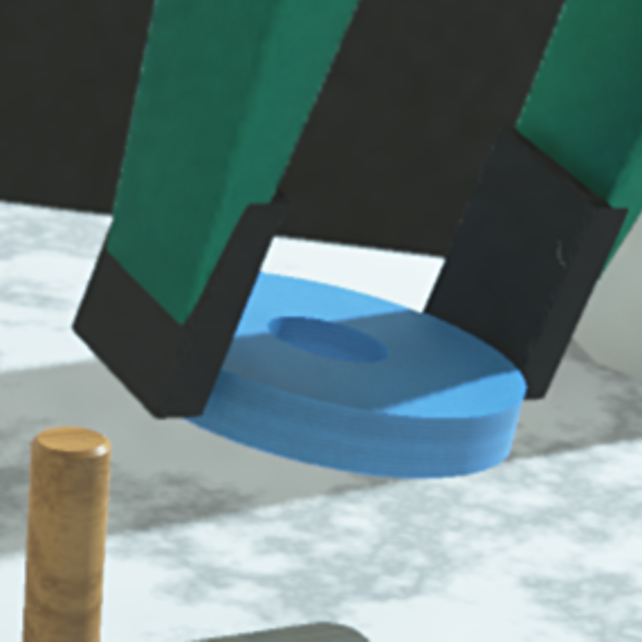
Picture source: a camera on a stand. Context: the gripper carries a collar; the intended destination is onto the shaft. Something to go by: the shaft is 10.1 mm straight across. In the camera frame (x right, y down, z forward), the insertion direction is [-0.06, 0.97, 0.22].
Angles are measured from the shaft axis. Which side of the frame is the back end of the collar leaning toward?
Right

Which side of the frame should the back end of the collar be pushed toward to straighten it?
Left

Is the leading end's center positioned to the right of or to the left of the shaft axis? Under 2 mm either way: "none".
right

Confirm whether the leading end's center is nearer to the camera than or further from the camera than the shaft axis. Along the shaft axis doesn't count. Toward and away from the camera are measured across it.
nearer

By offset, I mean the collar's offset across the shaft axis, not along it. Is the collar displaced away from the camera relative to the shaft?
No

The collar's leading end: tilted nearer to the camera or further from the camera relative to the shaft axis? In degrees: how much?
nearer, 1.3°
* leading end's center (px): [313, 398]
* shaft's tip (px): [71, 438]
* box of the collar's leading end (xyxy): [116, 324, 508, 480]
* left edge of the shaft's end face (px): [37, 436]
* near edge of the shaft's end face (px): [69, 451]
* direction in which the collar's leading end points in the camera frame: [-0.23, 0.96, 0.19]
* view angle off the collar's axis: 72.4°

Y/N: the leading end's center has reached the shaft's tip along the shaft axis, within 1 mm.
no
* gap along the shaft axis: 14.7 mm
